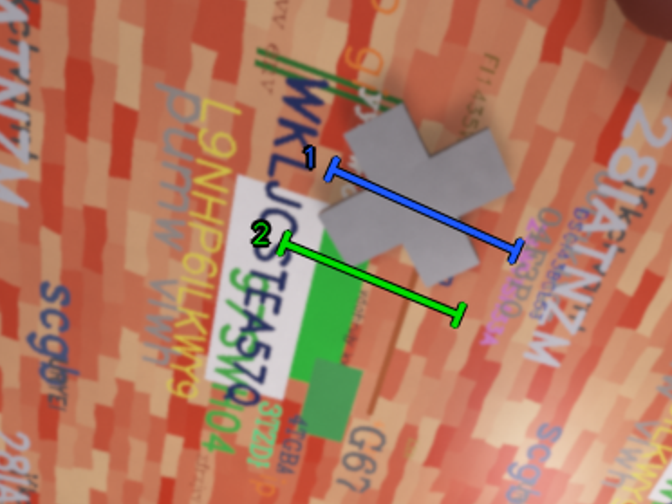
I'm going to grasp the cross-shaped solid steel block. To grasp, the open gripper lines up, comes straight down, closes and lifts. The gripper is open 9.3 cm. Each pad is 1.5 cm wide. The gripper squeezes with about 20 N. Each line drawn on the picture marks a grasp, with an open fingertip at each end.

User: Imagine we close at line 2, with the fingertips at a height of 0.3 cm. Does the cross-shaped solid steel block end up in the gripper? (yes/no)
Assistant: no
